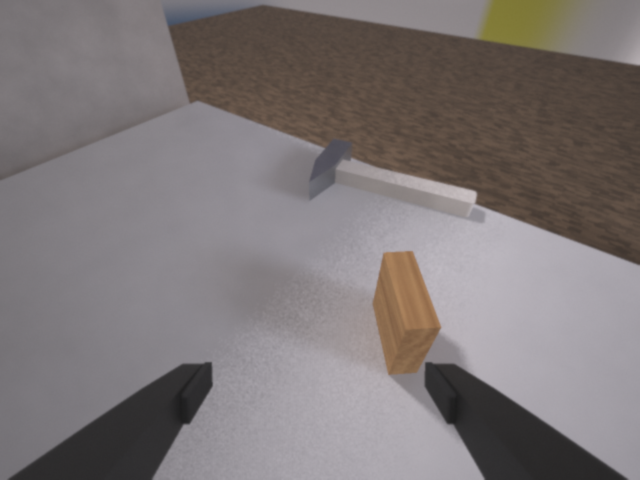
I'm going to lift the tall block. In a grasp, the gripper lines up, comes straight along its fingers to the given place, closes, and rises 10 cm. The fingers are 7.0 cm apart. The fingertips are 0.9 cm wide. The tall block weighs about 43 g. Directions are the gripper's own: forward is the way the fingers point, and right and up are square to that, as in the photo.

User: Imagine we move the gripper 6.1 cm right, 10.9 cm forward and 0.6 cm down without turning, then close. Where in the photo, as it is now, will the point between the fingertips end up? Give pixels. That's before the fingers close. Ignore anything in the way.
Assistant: (408, 299)

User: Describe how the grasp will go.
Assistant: It's held firmly, and lifts cleanly.
